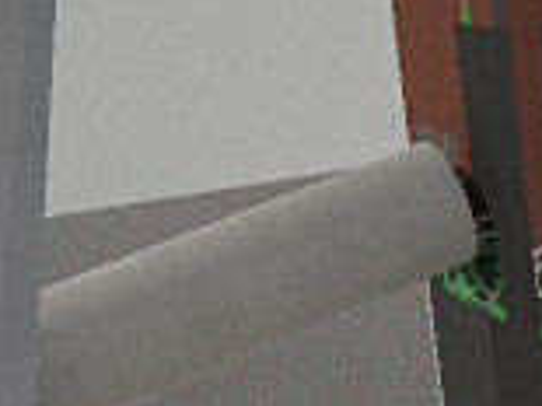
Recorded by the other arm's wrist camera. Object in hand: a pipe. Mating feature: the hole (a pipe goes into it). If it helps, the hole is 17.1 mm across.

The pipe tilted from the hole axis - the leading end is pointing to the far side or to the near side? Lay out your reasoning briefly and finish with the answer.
If it were straight, the pipe would be seen about 69° from end-on
It's seen about 74° from end-on
Its tail end leans 74 - 69 = 5° to the far side, so its leading end points to the near side
Final answer: Near side
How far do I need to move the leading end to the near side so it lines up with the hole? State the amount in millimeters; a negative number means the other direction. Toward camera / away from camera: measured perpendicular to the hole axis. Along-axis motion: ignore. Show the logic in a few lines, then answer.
Leading end at (447, 200), hole at (467, 239)
Gap along the axis ≈ 2.0 mm
Pushed straight in, it lands at (462, 197)
Its miss has a component of 3.3 px to the near side
Scale that way ≈ 2.85 px/mm
Offset = 3.3 / 2.85 = 1.2 mm
Final answer: -1.2
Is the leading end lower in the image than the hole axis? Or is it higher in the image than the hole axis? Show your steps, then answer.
Leading end at (447, 200), hole at (467, 239)
Gap along the axis ≈ 2.0 mm
Pushed straight in, it lands at (462, 197)
Its miss has a component of 42.0 px toward the top of the picture
Scale that way ≈ 7.72 px/mm
Offset = 42.0 / 7.72 = 5.4 mm
Final answer: Higher
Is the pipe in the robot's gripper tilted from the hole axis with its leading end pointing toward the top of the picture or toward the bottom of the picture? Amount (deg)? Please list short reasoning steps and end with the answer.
Leading end at (447, 200)
50 mm back along its center line: (48, 364)
If it were straight, that would be at (28, 287)
The difference has a component of 79.3 px toward the bottom of the picture
At about 8.89 px/mm, that's 79.3 / 8.89 = 8.9 mm
Its tail end leans asin(8.9 / 50) = 10° that way, so its leading end points toward the top of the picture
Final answer: 10° up
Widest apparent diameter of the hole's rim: 131 px
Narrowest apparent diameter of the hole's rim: 48 px
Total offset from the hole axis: 5.6 mm
